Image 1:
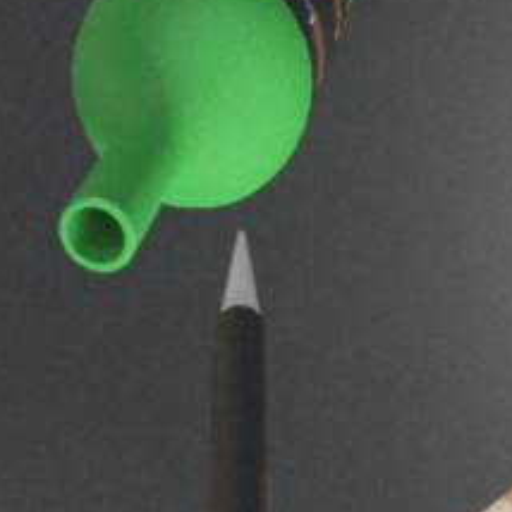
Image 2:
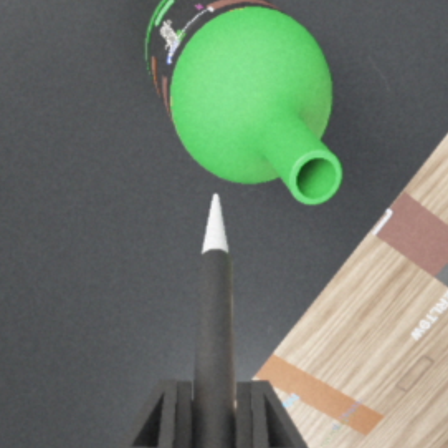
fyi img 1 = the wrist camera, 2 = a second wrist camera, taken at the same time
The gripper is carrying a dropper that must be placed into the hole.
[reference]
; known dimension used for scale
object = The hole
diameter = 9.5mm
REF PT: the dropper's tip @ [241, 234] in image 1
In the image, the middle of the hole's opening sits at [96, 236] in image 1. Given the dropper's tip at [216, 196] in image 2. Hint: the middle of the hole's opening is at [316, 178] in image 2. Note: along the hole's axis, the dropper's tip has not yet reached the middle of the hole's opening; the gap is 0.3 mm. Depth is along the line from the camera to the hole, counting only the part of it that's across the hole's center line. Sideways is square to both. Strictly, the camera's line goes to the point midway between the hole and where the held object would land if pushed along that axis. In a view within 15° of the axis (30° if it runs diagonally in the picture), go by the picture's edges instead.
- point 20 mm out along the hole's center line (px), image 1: [56, 299]
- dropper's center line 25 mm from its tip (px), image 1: [240, 309]
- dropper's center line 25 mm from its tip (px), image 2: [215, 250]
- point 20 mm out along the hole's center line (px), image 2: [343, 212]
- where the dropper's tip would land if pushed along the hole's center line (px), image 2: [215, 196]
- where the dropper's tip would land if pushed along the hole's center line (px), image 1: [241, 234]

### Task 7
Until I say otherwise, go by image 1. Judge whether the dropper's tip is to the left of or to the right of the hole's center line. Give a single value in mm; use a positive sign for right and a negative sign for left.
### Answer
19

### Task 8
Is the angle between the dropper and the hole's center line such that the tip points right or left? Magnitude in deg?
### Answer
8.0° left

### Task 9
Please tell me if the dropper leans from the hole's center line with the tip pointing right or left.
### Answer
left

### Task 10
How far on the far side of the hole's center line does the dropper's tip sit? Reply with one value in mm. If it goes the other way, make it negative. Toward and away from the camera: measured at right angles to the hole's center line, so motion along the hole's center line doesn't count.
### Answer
-13

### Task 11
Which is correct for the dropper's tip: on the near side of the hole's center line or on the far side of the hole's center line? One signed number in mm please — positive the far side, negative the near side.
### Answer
-13

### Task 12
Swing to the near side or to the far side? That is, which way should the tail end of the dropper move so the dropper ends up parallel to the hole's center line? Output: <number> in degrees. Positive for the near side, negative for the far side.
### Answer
-8.2
